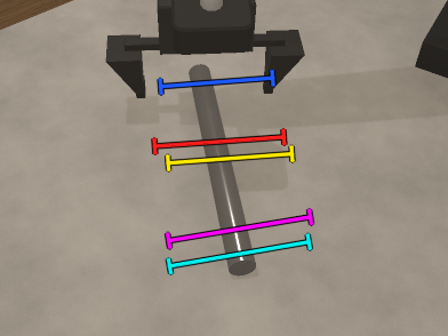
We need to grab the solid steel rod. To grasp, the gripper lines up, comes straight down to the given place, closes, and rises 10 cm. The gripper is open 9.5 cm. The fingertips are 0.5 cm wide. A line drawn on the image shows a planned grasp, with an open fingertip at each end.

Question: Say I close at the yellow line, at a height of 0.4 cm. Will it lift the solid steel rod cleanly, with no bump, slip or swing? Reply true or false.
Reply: true
